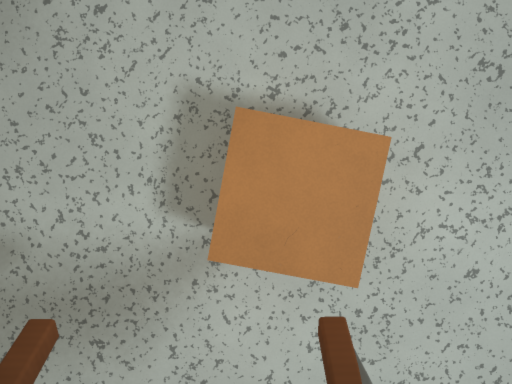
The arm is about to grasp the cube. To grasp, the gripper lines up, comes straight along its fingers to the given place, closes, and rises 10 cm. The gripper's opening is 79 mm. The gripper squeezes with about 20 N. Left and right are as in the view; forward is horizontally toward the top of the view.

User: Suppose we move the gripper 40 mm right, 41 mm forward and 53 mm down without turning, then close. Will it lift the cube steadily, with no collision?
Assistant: Yes.
